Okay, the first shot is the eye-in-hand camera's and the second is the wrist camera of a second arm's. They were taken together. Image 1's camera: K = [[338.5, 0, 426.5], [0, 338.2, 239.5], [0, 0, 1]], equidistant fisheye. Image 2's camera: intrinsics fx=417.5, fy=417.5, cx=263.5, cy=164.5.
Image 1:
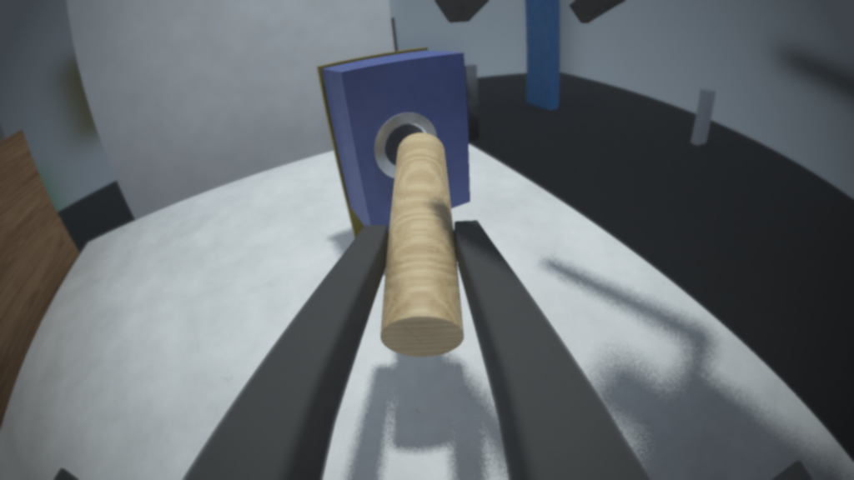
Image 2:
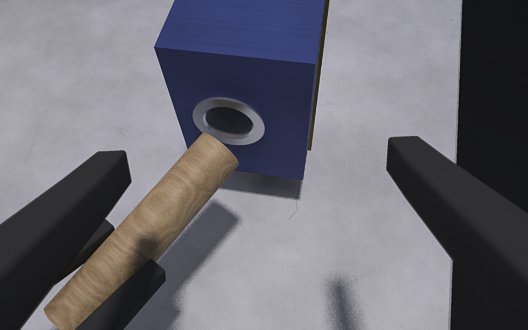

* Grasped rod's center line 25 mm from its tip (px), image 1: x=421, y=178
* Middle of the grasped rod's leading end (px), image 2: x=220, y=149
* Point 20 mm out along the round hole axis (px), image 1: x=423, y=156
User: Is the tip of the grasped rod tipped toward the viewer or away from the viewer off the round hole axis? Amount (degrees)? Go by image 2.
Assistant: 16.4° toward
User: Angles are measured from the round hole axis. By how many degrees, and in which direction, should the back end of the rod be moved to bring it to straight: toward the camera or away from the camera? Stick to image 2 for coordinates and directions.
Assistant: 16.4°, toward the camera
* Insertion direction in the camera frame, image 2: [0.17, -0.84, 0.51]
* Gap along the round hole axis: 18.6 mm
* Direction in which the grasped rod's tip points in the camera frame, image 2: [0.61, -0.74, 0.27]
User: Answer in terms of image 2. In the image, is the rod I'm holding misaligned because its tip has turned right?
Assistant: Yes
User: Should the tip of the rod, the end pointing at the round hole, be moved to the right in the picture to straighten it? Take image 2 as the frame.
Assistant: No
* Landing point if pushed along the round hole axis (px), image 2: x=227, y=122
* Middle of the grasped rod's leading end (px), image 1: x=421, y=153
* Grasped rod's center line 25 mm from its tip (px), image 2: x=189, y=184
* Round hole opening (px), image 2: x=228, y=123
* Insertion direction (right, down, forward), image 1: [-0.48, -0.48, 0.73]
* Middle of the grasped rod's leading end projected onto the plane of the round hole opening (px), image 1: x=406, y=145
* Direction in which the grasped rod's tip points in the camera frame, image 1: [-0.02, -0.70, 0.72]
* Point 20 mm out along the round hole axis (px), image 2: x=220, y=152
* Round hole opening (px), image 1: x=407, y=146
